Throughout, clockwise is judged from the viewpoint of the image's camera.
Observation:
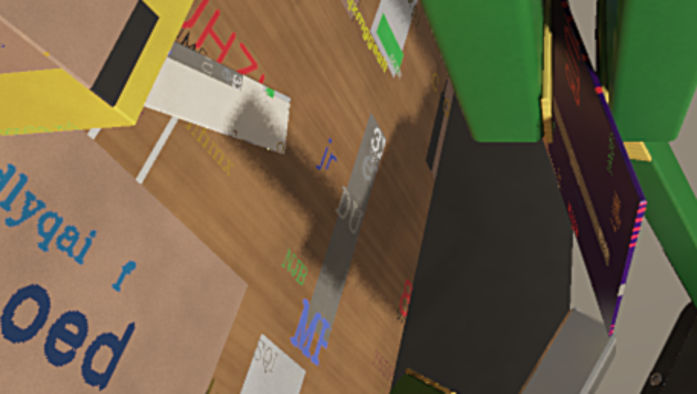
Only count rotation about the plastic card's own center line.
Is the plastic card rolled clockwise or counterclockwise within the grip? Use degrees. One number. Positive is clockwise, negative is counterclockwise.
-18
